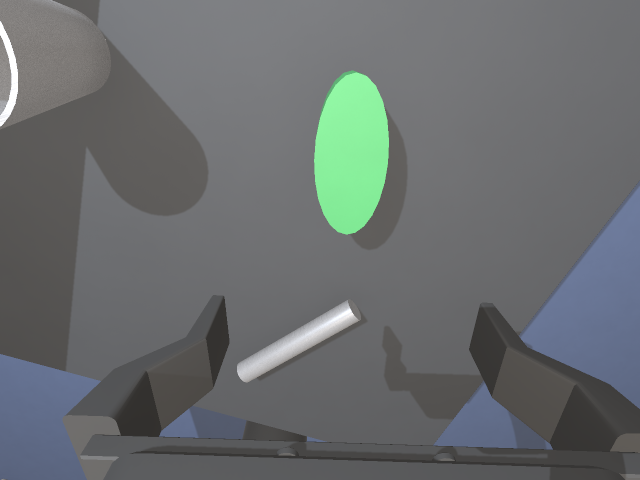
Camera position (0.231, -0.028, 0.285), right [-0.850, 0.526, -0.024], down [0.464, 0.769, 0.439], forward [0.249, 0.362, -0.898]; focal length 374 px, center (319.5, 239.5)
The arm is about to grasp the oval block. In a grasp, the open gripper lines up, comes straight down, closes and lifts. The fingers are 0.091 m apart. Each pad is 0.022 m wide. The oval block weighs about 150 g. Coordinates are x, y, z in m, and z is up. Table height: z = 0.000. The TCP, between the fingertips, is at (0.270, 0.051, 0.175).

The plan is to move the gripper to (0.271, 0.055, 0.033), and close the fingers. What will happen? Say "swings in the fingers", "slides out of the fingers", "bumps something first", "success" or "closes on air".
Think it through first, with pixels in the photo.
Open fingertips: (278, 199) and (406, 202)
Their height above the table: 0.033 m
Way in: clear.
The fingers overlap it by 0.008 m from their tips.
Width at the pads: 0.043 m
Once gripped, the pads press on it about 10° from head-on.
Weight: about 150 g
Center of mass: (349, 153), 0.031 m horizontally from the middle of where it's gripped
The pads can hold that.
Answer: success

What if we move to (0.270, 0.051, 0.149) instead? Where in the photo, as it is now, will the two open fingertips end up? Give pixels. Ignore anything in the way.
(241, 283) and (453, 289)
